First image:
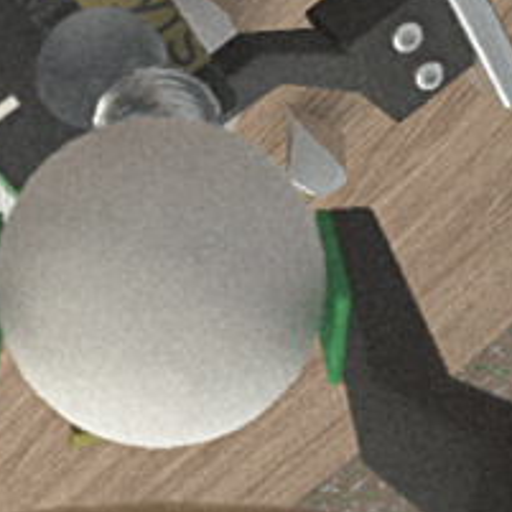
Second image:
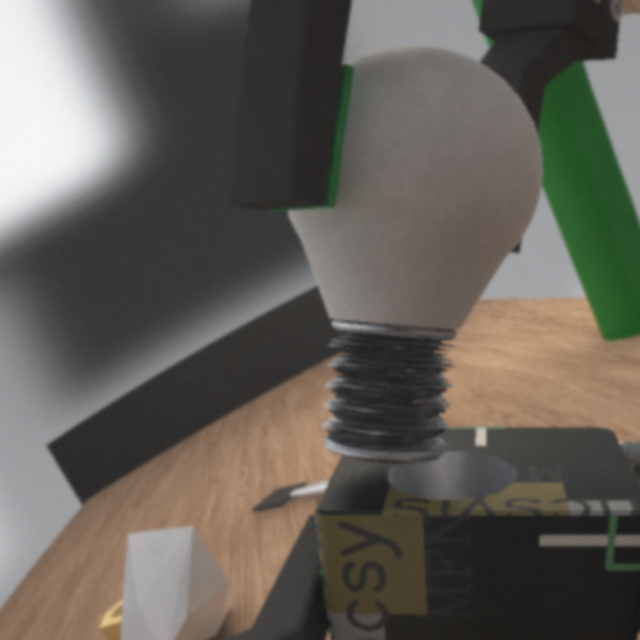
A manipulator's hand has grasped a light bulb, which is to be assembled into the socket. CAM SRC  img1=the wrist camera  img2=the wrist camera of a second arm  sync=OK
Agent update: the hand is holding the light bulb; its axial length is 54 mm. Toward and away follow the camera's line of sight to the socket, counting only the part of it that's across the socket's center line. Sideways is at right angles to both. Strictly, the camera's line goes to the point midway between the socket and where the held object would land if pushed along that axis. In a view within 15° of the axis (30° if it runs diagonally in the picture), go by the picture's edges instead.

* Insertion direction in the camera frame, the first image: [-0.21, -0.50, 0.84]
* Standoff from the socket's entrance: 4 mm
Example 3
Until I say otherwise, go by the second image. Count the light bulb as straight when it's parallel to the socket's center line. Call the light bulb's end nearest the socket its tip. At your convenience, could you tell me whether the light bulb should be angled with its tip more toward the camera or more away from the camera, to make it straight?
Away
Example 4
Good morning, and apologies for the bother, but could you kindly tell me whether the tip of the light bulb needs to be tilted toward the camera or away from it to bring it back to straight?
Away
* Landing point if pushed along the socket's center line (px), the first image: (152, 108)
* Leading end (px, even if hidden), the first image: (158, 121)
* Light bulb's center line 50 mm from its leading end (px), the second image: (424, 81)
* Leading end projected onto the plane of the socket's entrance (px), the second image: (385, 479)
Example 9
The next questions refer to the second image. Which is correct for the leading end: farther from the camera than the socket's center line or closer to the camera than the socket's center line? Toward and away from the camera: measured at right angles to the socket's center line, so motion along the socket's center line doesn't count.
Closer
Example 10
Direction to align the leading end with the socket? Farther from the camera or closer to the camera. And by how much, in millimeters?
Farther, 1 mm
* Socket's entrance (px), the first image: (102, 70)
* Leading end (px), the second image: (383, 450)
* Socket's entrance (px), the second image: (451, 473)
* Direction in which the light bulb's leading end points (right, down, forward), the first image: [-0.01, -0.51, 0.86]
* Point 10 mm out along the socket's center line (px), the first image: (114, 100)
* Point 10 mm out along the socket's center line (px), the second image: (450, 404)
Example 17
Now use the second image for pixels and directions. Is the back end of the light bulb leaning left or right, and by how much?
Right, 7°
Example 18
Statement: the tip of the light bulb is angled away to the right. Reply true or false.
false
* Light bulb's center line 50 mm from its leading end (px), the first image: (161, 360)
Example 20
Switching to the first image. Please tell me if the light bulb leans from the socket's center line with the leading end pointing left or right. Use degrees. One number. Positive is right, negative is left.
11
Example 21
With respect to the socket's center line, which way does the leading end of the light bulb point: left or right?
Right
